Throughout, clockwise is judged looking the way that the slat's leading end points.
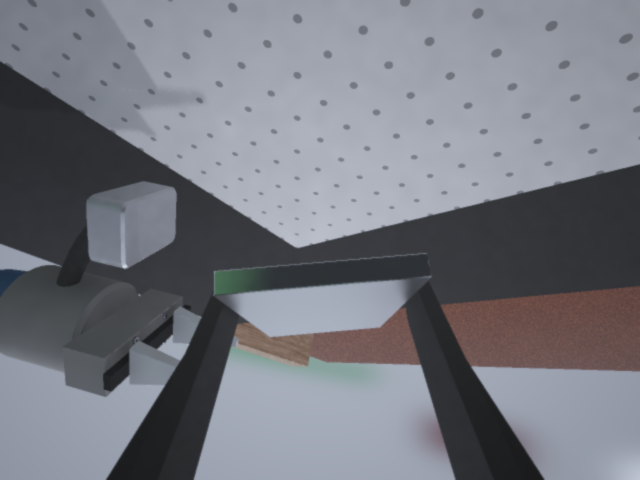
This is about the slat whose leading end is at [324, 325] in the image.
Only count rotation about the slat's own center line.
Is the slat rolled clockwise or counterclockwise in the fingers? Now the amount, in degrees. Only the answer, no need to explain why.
counterclockwise, 4.8 degrees
